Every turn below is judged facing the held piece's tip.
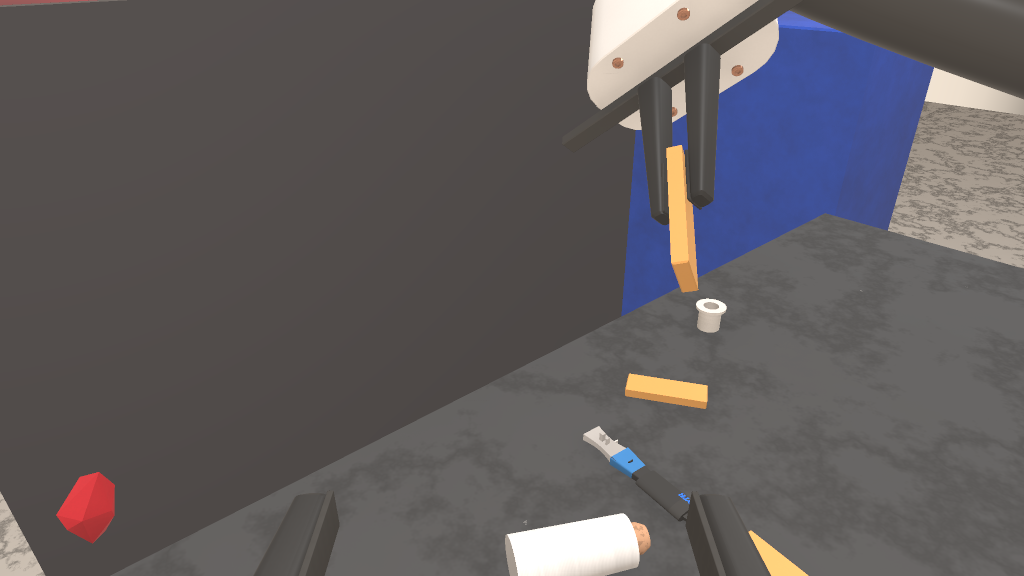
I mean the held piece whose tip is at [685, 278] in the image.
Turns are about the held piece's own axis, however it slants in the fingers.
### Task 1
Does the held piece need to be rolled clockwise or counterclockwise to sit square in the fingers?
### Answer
counterclockwise
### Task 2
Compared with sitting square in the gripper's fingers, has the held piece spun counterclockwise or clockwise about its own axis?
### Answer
clockwise
